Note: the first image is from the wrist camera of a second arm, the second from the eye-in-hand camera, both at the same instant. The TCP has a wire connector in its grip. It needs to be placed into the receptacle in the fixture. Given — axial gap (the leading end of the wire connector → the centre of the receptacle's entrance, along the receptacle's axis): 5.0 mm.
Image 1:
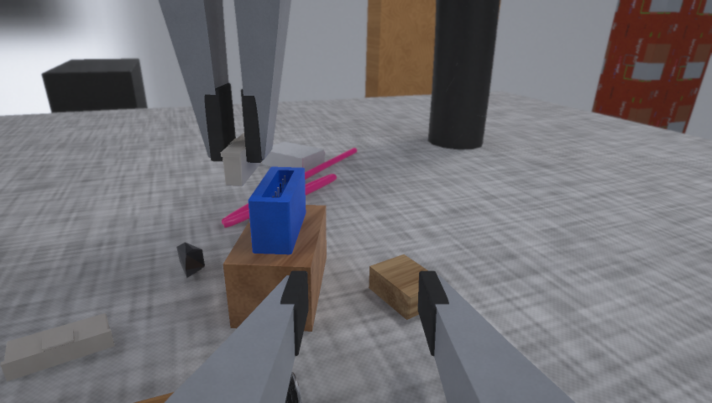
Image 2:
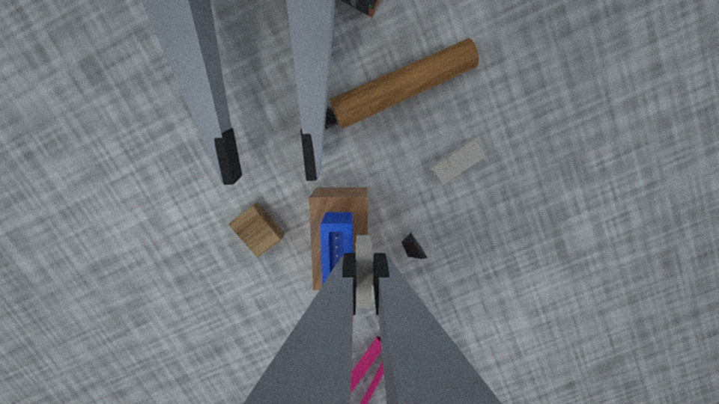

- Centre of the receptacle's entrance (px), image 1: [279, 182]
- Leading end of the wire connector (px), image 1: [245, 172]
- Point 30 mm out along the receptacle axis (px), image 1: [276, 125]
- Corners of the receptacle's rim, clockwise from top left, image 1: [278, 169], [294, 170], [280, 197], [261, 197]
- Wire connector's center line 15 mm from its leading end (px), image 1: [243, 143]
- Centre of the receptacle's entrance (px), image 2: [336, 261]
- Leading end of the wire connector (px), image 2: [363, 264]
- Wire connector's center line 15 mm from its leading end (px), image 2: [363, 275]
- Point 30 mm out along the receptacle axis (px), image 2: [332, 283]
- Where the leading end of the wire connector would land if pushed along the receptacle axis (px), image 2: [363, 261]
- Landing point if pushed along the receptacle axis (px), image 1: [246, 181]
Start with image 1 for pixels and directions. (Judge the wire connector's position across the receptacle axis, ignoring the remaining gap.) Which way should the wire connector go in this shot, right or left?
It should go right.
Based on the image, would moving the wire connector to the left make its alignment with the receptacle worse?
Yes
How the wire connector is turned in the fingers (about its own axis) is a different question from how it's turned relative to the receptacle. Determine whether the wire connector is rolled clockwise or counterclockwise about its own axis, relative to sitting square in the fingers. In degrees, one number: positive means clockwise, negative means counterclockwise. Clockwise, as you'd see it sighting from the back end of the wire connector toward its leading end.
0
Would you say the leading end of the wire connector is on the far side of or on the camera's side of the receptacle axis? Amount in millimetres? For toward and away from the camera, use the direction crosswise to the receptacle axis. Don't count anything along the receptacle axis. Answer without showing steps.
Far side, 4.5 mm
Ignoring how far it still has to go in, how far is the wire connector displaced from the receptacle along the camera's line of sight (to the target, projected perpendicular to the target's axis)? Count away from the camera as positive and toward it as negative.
+4.5 mm
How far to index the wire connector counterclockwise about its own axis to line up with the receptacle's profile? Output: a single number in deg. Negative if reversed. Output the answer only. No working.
0
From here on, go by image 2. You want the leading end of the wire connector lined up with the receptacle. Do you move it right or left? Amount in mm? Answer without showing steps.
Left, 17.0 mm
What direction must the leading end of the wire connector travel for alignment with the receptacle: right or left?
Left
